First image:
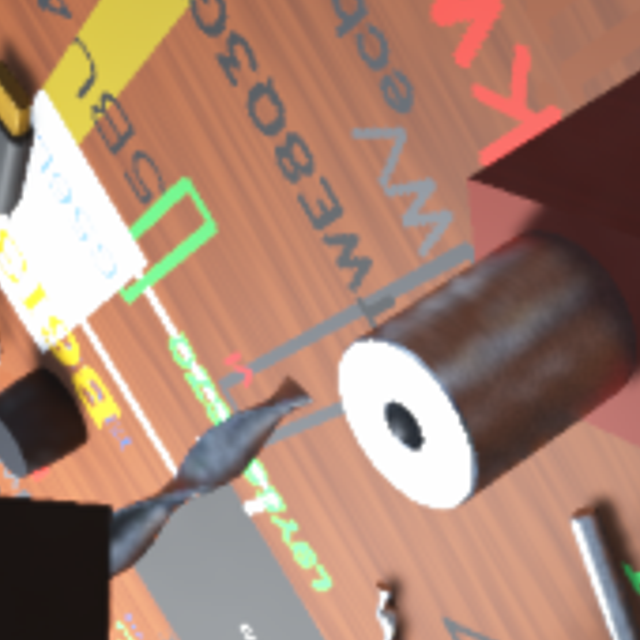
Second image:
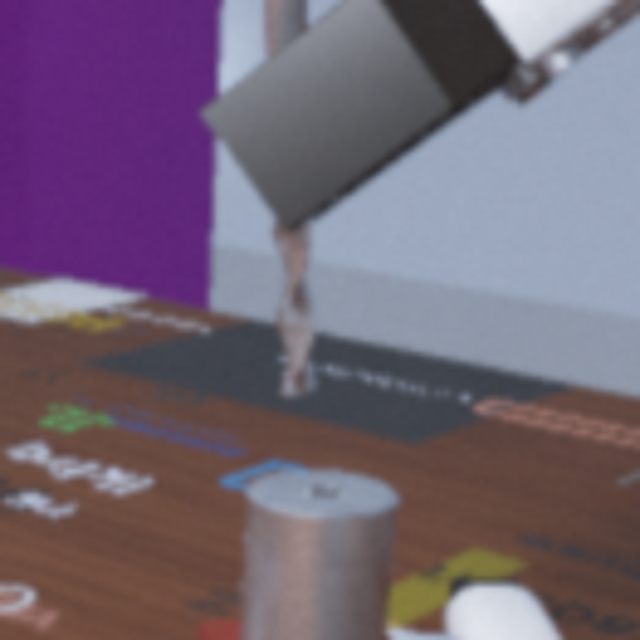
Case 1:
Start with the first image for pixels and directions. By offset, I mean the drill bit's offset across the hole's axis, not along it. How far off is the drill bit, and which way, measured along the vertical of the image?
8.7 mm toward the top
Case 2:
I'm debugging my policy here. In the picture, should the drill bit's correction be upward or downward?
Downward
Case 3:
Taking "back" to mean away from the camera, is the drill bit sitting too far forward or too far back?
too far forward
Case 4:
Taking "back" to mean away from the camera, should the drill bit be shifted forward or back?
back
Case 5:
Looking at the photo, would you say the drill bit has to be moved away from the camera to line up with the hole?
Yes
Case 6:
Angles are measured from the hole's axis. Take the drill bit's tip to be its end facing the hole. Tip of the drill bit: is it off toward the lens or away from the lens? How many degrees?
Toward the lens, 20.4°
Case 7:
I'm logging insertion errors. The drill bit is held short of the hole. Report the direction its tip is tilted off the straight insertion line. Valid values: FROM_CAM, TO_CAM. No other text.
TO_CAM
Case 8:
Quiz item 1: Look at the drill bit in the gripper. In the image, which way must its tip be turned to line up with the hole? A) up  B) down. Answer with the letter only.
B
